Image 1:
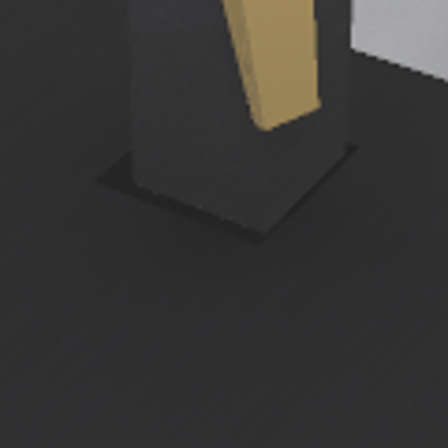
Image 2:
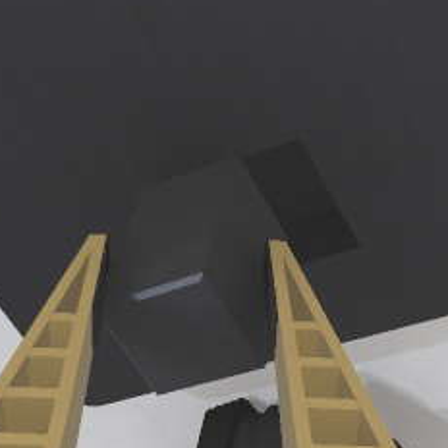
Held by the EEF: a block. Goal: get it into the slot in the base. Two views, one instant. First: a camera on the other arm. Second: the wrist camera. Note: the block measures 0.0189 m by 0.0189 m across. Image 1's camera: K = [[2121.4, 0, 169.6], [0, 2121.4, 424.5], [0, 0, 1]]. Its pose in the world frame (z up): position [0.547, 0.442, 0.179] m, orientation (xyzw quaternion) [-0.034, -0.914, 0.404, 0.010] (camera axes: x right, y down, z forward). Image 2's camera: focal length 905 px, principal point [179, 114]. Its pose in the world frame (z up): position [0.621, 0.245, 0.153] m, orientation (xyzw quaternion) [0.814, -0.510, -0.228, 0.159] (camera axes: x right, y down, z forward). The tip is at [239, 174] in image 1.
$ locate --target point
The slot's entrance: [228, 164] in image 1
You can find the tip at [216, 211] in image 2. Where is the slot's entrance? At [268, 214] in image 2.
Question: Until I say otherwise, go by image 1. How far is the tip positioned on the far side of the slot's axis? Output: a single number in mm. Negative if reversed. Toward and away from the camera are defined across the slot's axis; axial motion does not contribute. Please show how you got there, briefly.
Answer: Image 1: tip at [239, 174], slot at [228, 164]
Image 2: tip at [216, 211], slot at [268, 214]
Let g be the gap along the axis, d the offset away from image 1's camera, and s the offset to the right in image 1
s ≈ 1.5 mm
In image 1 it looks -1.2 mm out along the axis: 0.82 g + 0.58 d = -1.2
In image 2 it looks -8.9 mm across the axis (right is positive): 0.93 d - 0.36 s = -8.9
Solving: g = 4.9 mm, d = -9.0 mm
=> -9.0

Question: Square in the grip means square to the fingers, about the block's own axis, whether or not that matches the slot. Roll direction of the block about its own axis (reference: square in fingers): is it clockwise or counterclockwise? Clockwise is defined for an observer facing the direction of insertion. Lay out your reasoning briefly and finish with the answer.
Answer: Across its tip, its midline runs from [181, 152] to [300, 196]
Square in the fingers, that would run from [208, 138] to [272, 211]
So it's rolled about 31° counterclockwise
=> counterclockwise

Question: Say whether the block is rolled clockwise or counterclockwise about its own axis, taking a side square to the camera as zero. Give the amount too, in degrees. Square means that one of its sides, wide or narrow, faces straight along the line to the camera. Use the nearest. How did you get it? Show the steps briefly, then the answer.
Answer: Across its tip, its midline runs from [181, 152] to [300, 196]
Square to the camera, that would run from [169, 173] to [310, 174]
So it's rolled about 31° clockwise
=> clockwise, 31°

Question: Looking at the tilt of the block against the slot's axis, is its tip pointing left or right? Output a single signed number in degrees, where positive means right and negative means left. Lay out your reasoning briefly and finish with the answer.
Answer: Tip at [239, 174]
10 mm back along its center line: [240, 106]
If it were straight, that would be at [240, 106]
The difference has a component of 0.1 px left
At about 8.29 px/mm, that's 0.1 / 8.29 = 0.0 mm
Its tail end leans asin(0.0 / 10) = 0° that way
=> 0
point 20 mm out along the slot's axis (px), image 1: [229, 29]
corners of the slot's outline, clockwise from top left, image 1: [93, 181], [199, 90], [360, 147], [259, 245]
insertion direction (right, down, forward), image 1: [0.01, 0.74, 0.67]
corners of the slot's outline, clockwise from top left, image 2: [176, 182], [299, 137], [360, 246], [240, 283]
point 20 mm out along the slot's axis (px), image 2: [252, 286]
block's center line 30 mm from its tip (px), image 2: [181, 328]
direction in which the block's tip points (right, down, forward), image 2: [0.21, -0.49, 0.85]
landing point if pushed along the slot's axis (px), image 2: [221, 195]
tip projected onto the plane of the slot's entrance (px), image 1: [239, 206]
